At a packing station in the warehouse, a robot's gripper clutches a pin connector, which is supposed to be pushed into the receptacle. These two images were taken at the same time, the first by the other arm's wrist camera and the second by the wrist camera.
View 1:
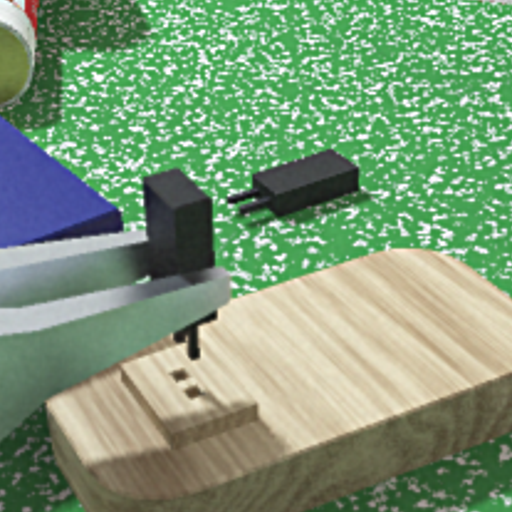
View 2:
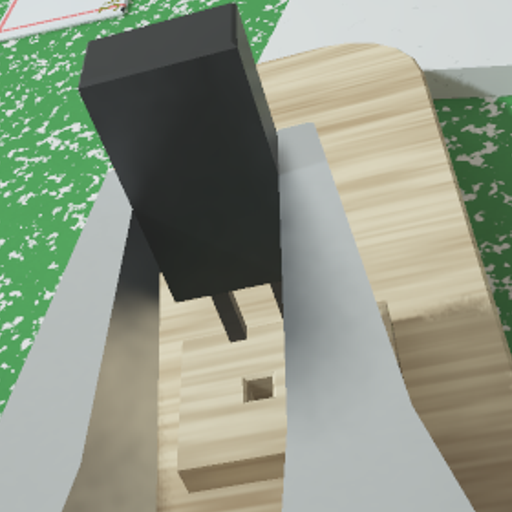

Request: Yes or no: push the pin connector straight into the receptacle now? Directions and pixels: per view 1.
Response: Yes. It's lined up and straight, so guide it straight in.
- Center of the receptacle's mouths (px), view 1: (187, 383)
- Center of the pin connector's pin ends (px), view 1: (186, 349)
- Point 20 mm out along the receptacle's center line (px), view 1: (180, 281)
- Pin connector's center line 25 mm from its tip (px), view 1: (177, 213)
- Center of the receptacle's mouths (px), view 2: (286, 381)
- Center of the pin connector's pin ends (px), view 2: (266, 329)
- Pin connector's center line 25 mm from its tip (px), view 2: (177, 95)
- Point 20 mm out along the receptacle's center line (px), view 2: (224, 220)
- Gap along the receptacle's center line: 7 mm
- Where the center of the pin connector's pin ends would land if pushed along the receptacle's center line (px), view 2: (285, 378)
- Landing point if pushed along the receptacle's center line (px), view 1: (189, 382)
